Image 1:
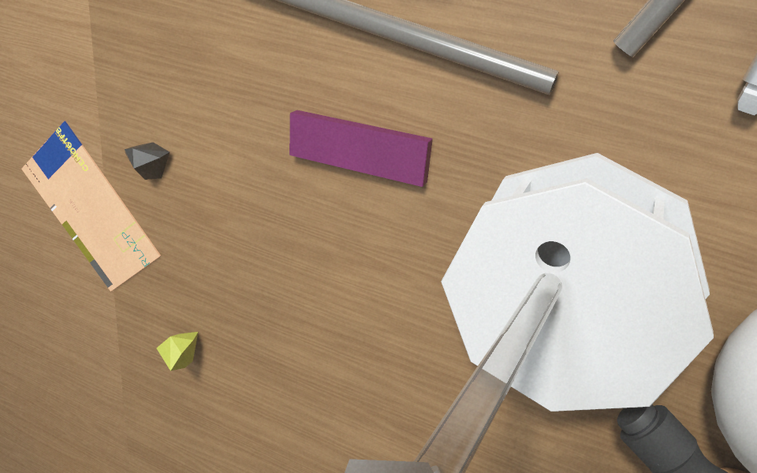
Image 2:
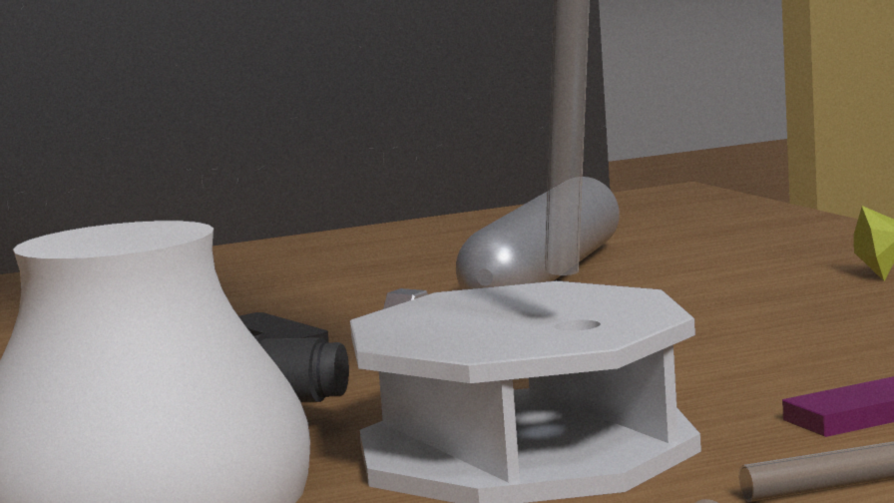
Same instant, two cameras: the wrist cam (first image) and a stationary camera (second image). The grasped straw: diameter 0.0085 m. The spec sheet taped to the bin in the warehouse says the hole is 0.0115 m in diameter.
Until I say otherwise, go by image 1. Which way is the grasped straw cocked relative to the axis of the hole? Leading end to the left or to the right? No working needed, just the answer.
Right
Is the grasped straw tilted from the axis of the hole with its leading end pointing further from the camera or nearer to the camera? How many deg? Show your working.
If it were straight, the grasped straw would be seen about 29° from end-on
It's seen about 22° from end-on
Its tail end leans 29 - 22 = 7° nearer to the camera, so its leading end points further from the camera
So: Further, 7°
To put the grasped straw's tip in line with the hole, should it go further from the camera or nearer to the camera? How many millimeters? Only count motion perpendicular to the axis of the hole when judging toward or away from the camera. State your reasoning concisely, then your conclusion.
Image 1: leading end at (548, 285), hole at (552, 257)
Image 2: leading end at (561, 270), hole at (577, 325)
Let g be the gap along the axis, d the offset away from image 1's camera, and s the offset to the right in image 1
s ≈ 2.1 mm
In image 1 it looks 8.9 mm out along the axis: 0.44 g + 0.9 d - 0.01 s = 8.9
In image 2 it looks 13.8 mm out along the axis: 0.97 g + 0.22 d - 0.08 s = 13.8
Solving: g = 13.7 mm, d = 3.2 mm
So: Nearer, 3.2 mm
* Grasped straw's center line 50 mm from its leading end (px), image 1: (509, 351)
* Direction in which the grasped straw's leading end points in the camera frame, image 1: [0.43, -0.25, 0.87]
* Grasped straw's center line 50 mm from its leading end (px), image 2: (568, 70)
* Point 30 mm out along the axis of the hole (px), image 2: (569, 205)
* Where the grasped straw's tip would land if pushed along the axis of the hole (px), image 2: (564, 323)
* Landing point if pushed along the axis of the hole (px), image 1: (555, 267)
